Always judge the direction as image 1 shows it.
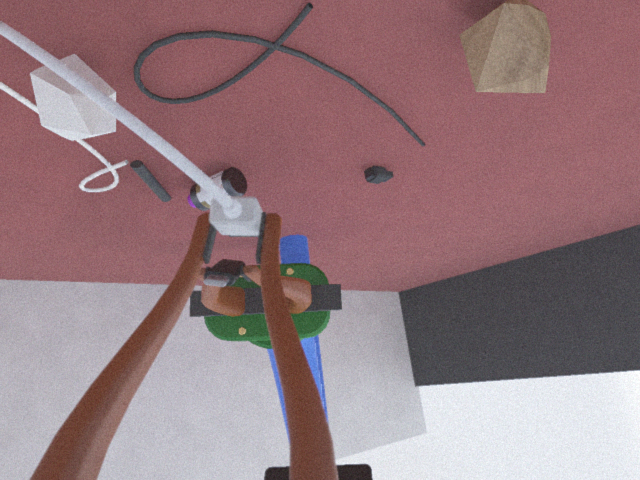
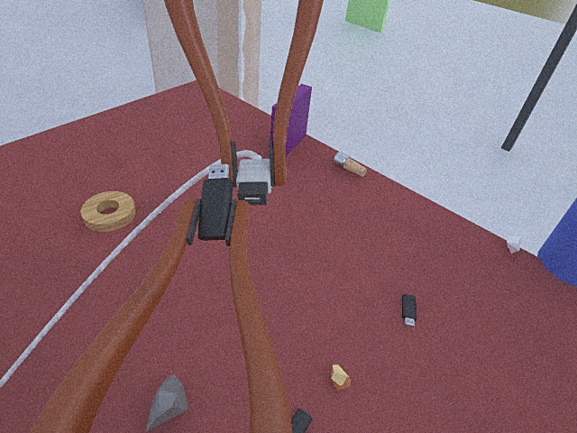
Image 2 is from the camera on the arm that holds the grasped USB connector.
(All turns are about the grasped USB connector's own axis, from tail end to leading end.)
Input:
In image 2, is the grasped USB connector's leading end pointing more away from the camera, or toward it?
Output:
away
